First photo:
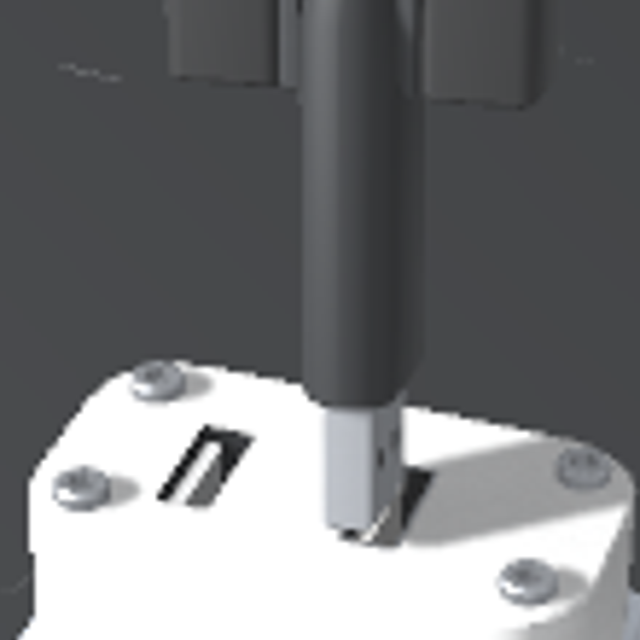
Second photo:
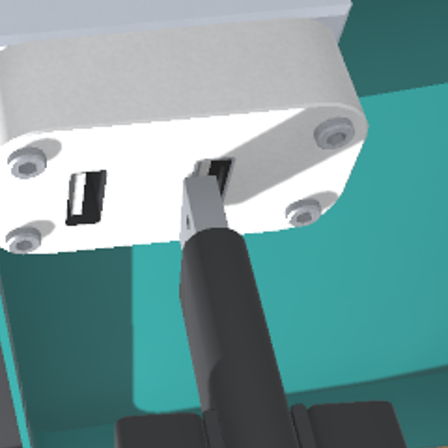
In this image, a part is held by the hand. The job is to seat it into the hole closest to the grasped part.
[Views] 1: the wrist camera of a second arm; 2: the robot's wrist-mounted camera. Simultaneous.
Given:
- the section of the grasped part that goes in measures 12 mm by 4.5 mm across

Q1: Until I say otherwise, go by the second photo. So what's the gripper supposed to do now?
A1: Tilt the part's back end 12° further from the camera, pivoting on its tip. Turn it 3° clockwise, as seen from its back end. Move the part 2.2 mm to the right and 1.9 mm nearer to the camera. Then slide it straight in.

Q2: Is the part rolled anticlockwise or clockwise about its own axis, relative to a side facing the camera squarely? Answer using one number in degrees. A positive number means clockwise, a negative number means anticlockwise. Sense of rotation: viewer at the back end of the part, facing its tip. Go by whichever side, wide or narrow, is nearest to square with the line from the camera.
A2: 13

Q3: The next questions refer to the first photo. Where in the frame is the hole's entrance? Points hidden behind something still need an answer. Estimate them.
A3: [389, 504]

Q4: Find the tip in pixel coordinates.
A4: [364, 504]

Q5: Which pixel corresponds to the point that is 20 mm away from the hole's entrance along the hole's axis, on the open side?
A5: [395, 316]

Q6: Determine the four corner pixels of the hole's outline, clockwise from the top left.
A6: [385, 462], [435, 473], [393, 548], [342, 537]

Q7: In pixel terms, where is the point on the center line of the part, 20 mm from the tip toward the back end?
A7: [364, 293]

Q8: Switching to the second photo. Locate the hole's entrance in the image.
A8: [208, 186]

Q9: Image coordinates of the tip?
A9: [197, 206]

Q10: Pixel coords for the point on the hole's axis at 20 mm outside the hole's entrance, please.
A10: [242, 308]

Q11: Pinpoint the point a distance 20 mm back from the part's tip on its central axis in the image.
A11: [221, 312]

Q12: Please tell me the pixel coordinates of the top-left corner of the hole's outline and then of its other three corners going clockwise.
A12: [198, 161], [232, 158], [217, 210], [185, 213]

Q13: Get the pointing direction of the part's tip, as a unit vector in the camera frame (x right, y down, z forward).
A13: [-0.02, -0.72, 0.69]

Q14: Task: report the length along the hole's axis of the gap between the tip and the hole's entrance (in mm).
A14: 1.4 mm

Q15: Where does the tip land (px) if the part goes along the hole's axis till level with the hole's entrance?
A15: [194, 198]

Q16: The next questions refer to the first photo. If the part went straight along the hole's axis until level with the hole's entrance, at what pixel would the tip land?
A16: [363, 516]

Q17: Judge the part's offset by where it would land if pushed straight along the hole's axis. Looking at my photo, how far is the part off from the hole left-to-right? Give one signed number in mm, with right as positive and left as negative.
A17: -2.2 mm
